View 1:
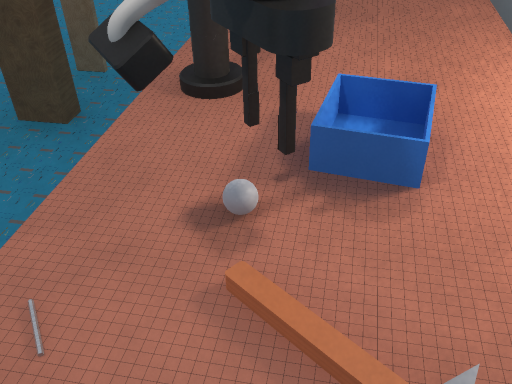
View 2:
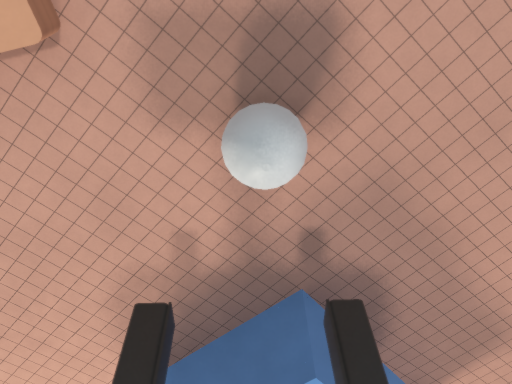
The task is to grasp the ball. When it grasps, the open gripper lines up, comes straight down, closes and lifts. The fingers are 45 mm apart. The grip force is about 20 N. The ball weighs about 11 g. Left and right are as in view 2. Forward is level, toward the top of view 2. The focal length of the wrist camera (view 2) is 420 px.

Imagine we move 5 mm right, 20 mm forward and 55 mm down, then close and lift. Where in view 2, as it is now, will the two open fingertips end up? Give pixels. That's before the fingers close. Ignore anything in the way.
(200, 164) and (317, 163)

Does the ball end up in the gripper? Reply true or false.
true

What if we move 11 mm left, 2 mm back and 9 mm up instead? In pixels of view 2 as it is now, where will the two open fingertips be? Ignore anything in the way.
(130, 346) and (291, 342)
